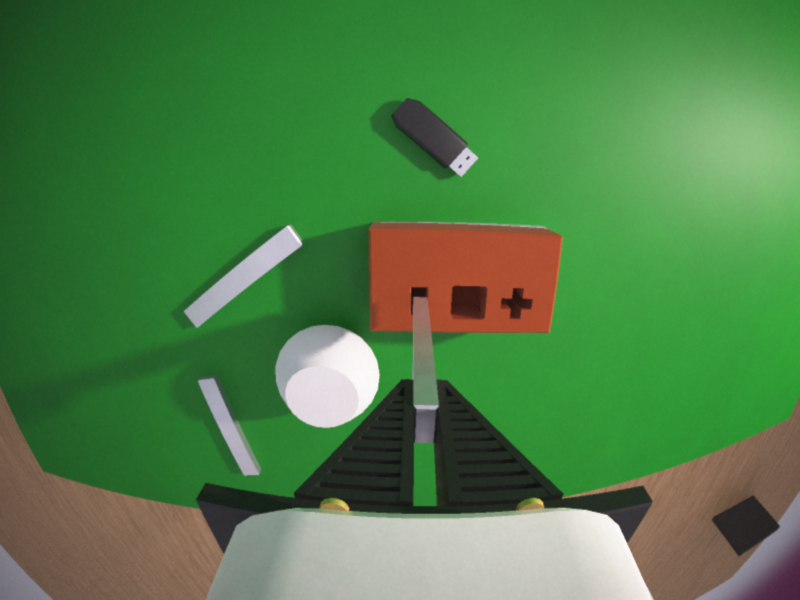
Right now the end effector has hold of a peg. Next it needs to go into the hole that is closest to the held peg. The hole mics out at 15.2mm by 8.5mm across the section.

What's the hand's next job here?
Move the peg 0.8 mm towards the camera. Then slide it straight in.
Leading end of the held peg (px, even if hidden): [419, 309]
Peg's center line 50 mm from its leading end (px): [422, 359]
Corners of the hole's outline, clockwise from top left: [410, 287], [427, 287], [426, 316], [410, 315]
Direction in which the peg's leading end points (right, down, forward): [0.03, -0.33, 0.94]
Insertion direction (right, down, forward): [0.03, -0.33, 0.94]
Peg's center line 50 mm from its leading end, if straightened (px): [422, 359]
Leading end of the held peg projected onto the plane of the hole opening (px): [419, 303]
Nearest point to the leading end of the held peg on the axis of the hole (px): [419, 308]
